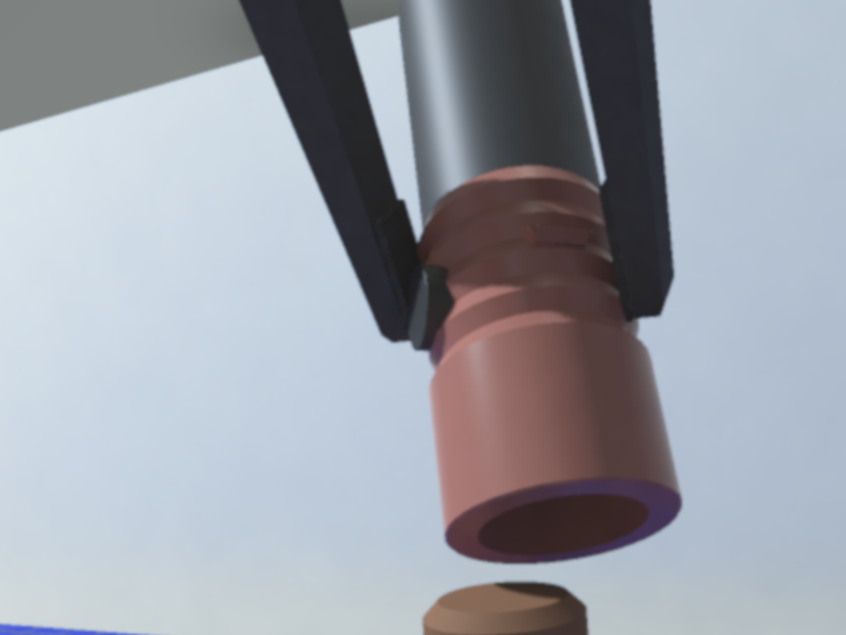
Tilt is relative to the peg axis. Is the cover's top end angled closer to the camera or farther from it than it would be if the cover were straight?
It's angled farther from the camera.
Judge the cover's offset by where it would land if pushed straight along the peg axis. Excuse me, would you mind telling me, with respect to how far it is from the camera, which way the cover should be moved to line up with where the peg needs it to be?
Nearer the camera
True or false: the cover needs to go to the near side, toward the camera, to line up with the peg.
True
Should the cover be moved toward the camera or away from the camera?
toward the camera
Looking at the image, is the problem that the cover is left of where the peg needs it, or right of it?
It's right of it.
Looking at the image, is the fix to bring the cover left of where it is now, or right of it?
The fix is to bring it left.
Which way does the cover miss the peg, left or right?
right
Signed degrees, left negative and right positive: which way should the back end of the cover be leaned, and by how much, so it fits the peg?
+3.9°
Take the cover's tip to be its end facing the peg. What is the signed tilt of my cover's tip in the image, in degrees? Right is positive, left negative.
3.9°
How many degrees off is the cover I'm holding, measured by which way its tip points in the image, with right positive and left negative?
3.9°
